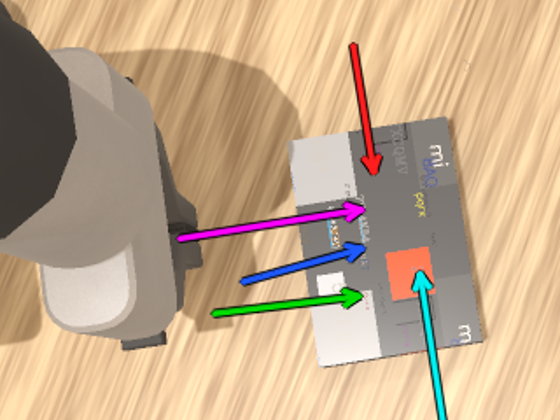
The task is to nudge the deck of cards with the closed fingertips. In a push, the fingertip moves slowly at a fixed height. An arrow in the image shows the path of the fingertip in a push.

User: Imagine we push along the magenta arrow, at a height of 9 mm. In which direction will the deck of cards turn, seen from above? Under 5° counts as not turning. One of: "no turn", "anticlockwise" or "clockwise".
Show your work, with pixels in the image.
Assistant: The push goes from (180, 238) to (361, 209).
In the image, it goes mostly right.
The center of mass is at (385, 242).
The push's line passes above the center of mass.
Pushing right, above the center of mass, turns it clockwise.
Answer: clockwise
